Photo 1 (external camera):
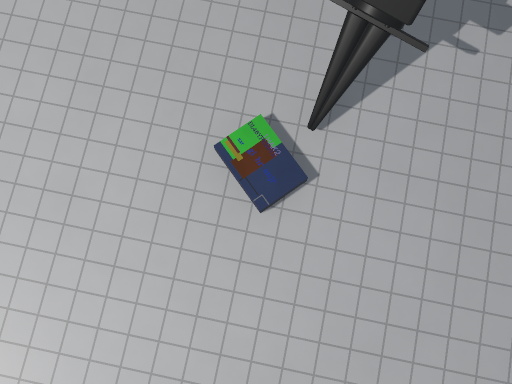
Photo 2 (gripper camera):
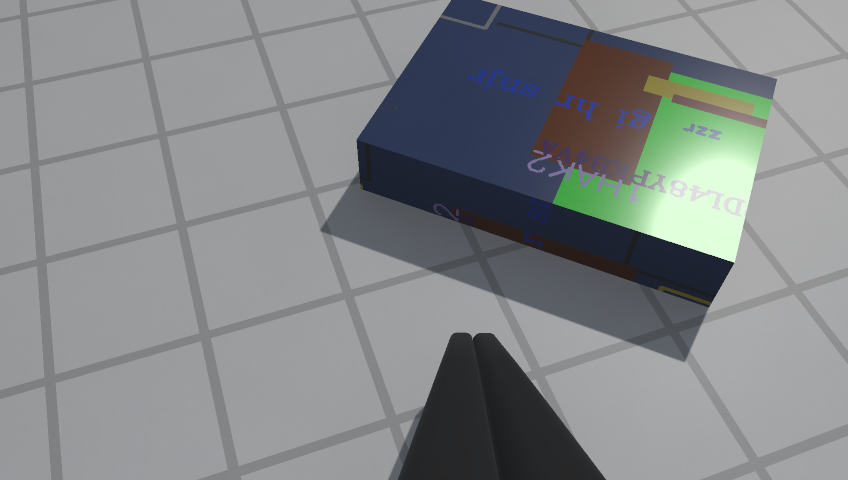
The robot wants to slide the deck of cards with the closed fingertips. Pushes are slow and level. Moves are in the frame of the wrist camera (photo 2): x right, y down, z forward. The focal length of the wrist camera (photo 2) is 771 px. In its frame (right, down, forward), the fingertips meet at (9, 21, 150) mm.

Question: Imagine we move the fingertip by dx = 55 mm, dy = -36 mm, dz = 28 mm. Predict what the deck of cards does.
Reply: It slides, and turns counterclockwise by about 30° (seen from above).

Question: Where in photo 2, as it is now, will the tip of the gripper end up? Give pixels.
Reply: (704, 176)

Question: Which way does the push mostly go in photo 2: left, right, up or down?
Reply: right

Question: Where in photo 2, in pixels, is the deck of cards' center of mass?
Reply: (569, 133)
